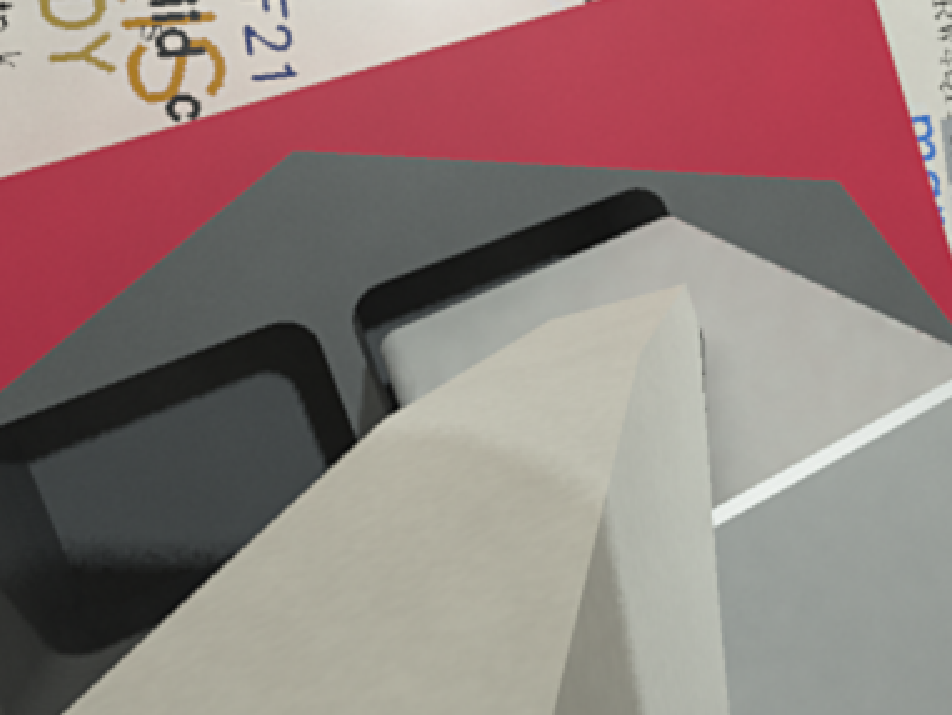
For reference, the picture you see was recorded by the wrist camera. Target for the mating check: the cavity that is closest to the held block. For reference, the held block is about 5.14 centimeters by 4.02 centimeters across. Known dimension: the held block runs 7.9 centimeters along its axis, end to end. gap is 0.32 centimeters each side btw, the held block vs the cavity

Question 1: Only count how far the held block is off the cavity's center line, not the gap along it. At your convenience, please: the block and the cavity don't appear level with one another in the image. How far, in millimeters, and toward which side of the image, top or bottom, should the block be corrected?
Toward the top, 1.2 mm
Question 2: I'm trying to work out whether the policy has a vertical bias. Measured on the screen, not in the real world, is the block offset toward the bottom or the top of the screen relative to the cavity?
Bottom
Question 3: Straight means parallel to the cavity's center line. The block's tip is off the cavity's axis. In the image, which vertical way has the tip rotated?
Up
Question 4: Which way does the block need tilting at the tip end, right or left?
Right
